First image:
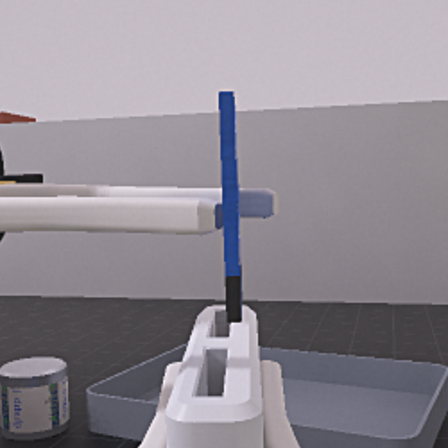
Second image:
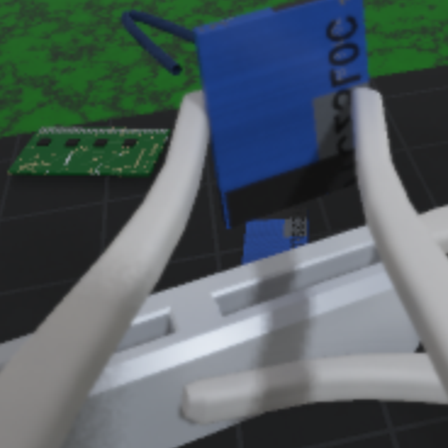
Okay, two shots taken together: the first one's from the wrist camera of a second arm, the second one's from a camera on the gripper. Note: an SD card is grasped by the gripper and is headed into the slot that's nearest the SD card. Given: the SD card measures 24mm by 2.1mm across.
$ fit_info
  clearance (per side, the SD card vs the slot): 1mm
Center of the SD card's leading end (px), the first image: (235, 308)
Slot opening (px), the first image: (213, 368)
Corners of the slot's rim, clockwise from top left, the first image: (206, 346), (228, 346), (222, 395), (194, 396)
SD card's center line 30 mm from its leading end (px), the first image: (229, 118)
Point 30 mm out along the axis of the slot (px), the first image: (207, 184)
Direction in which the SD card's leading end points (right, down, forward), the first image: [0.03, 1.00, 0.07]
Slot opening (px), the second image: (301, 276)
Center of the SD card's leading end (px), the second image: (301, 199)
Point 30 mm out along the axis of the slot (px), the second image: (291, 100)
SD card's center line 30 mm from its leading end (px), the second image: (280, 20)
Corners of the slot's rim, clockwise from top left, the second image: (214, 294), (373, 241), (385, 258), (222, 314)
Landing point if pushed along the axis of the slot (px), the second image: (304, 255)
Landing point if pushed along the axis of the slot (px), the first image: (237, 371)
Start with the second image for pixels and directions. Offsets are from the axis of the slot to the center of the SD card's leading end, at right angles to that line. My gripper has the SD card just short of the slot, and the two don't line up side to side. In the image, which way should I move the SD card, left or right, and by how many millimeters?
Left, 0.6 mm
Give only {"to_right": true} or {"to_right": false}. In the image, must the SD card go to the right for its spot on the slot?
{"to_right": false}
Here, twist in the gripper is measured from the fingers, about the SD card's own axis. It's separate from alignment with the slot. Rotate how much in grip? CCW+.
-23°
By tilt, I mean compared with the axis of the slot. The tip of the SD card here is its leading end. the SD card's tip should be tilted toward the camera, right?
yes
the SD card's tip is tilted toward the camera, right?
no
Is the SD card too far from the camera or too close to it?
Too far from the camera, by 4.4 mm.
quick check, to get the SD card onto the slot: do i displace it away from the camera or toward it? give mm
toward the camera, 4.4 mm
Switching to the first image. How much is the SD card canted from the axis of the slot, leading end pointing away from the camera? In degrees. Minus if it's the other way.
-3
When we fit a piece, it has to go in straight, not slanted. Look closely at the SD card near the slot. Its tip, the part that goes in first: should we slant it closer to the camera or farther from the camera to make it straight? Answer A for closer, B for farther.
B
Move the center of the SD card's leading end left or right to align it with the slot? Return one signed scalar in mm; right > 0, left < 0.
-3.8
